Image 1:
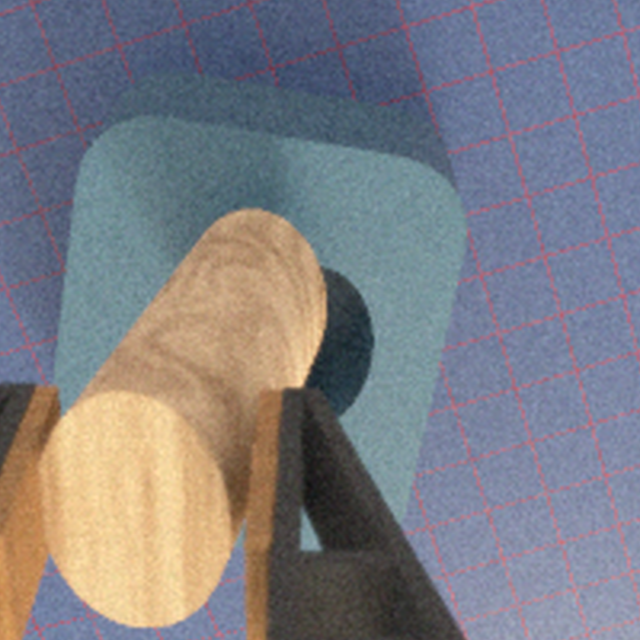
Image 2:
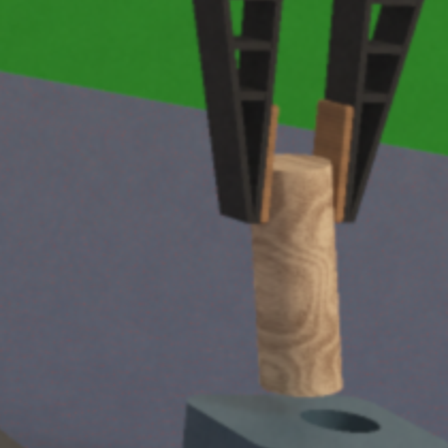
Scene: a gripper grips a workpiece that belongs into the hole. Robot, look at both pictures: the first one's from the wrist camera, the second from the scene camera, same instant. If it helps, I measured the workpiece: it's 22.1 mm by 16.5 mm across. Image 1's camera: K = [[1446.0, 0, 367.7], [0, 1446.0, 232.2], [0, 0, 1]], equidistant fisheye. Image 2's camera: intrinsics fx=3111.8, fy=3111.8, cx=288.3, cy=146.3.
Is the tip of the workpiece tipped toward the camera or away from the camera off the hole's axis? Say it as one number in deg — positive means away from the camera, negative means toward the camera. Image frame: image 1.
1
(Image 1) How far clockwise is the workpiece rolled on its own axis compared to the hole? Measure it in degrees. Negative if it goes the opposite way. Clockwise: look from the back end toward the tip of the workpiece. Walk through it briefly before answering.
Across its tip, its midline runs from [184, 297] to [325, 307]
Matched to the hole, that would run from [185, 287] to [324, 318]
So it's rolled about 9° counterclockwise
Answer: -9
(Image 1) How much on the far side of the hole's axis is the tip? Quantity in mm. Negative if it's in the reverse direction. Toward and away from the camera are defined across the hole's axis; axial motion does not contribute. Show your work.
Image 1: tip at [254, 302], hole at [302, 351]
Image 2: tip at [300, 384], hole at [340, 420]
Let g be the gap along the axis, d the offset away from image 1's camera, and s the offset to the right in image 1
s ≈ -6.0 mm
In image 1 it looks -5.3 mm out along the axis: 0.41 g + 0.91 d + 0.04 s = -5.3
In image 2 it looks 7.1 mm out along the axis: 0.98 g - 0.18 d + 0.11 s = 7.1
Solving: g = 6.4 mm, d = -8.4 mm
Answer: -8.4
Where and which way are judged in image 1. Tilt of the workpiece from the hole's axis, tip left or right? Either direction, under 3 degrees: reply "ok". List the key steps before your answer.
Tip at [254, 302]
50 mm back along its center line: [133, 512]
If it were straight, that would be at [226, 534]
The difference has a component of 94.2 px left
At about 12.19 px/mm, that's 94.2 / 12.19 = 7.7 mm
Its back end leans asin(7.7 / 50) = 9° that way, so its tip points right
Answer: right
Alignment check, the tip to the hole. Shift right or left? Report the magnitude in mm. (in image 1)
6.0 mm right
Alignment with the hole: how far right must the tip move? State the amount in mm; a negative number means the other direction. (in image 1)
6.0
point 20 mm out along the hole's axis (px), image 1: [299, 428]
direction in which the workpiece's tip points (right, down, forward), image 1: [0.13, -0.30, 0.95]
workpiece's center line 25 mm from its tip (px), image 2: [295, 275]
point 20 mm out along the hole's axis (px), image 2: [348, 332]
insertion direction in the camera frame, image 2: [-0.09, 0.99, 0.13]
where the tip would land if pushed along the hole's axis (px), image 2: [298, 412]
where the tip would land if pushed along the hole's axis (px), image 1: [257, 282]
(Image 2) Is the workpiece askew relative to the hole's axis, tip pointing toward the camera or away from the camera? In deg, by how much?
4 degrees away
